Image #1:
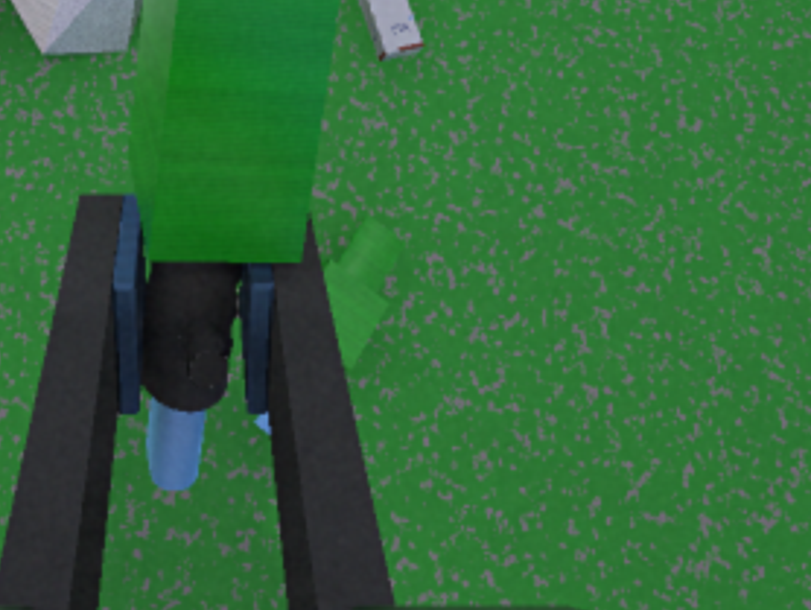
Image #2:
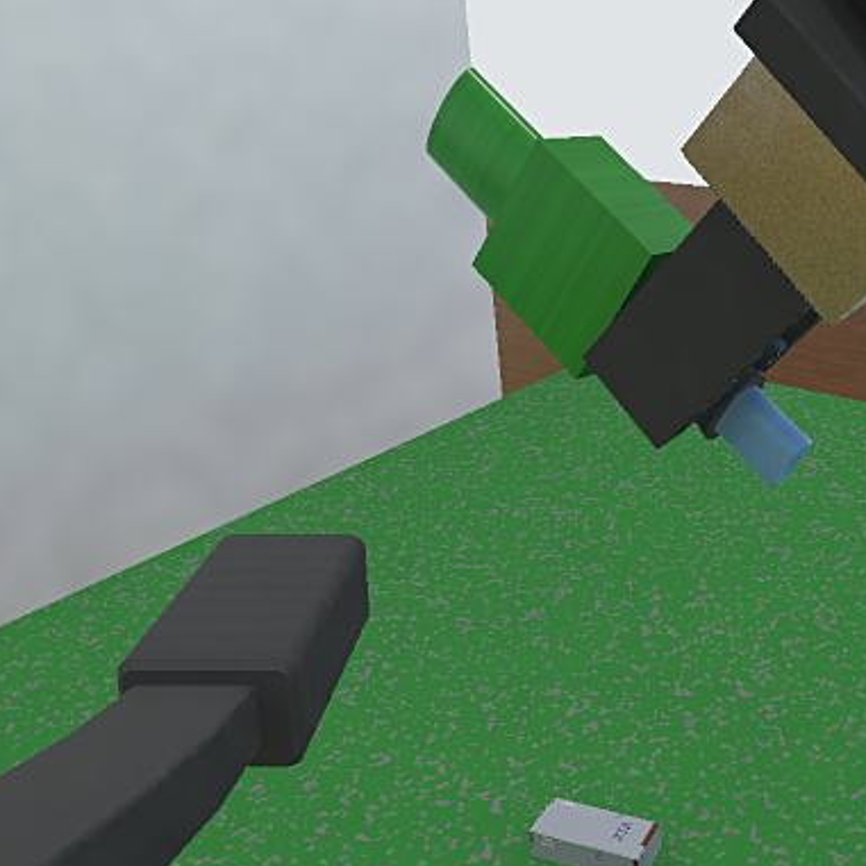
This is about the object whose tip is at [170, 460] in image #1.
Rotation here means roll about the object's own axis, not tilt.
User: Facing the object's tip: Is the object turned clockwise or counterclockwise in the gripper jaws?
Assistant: clockwise
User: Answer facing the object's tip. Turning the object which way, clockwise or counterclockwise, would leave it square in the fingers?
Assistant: counterclockwise
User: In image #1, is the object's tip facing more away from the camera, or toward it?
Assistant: away
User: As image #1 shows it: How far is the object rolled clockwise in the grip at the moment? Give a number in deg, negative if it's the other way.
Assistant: -9
